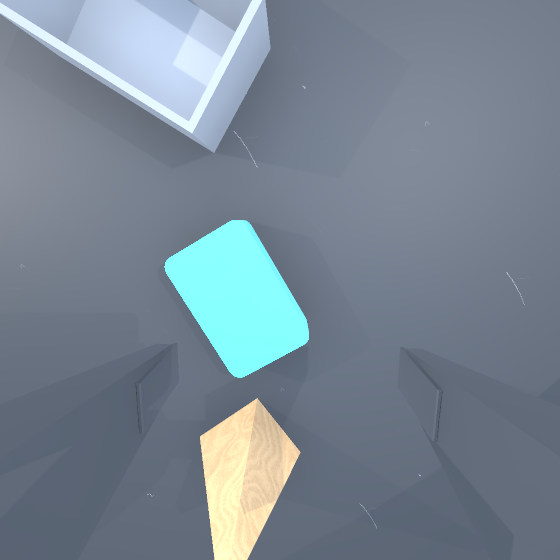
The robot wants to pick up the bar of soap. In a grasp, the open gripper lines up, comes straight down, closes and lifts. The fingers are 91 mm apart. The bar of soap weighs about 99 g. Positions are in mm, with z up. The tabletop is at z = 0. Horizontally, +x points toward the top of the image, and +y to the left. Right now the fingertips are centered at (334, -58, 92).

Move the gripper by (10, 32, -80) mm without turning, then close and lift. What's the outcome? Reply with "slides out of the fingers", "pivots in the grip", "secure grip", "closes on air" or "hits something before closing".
secure grip
